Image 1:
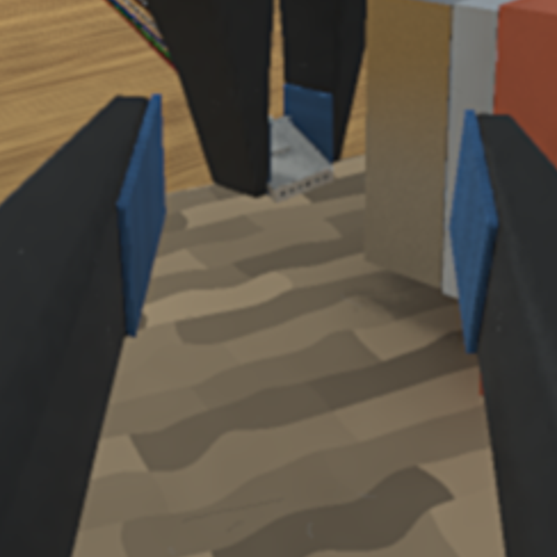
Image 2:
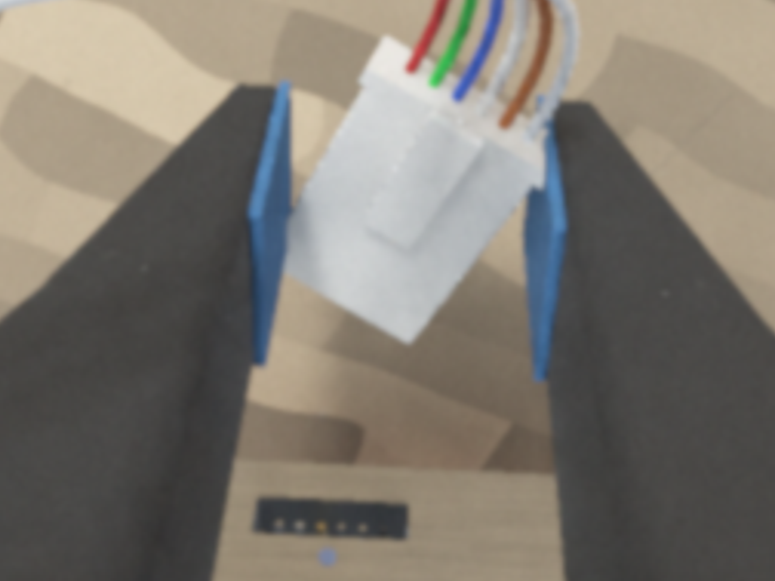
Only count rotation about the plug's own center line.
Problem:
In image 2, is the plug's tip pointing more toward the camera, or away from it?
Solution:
away

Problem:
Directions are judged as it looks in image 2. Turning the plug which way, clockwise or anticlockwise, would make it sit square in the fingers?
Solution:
anticlockwise
